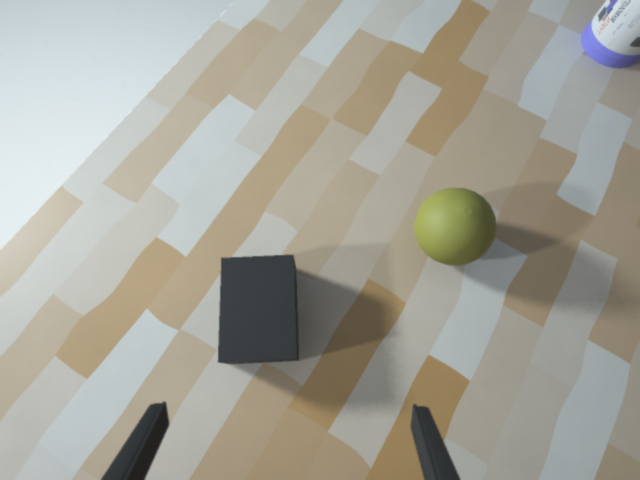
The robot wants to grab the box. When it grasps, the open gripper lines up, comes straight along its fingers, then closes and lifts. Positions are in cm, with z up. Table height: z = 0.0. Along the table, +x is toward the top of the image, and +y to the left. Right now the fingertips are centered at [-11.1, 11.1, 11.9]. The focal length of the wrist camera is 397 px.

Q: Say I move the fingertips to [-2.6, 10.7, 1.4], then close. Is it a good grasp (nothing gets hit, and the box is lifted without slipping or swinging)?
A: No.
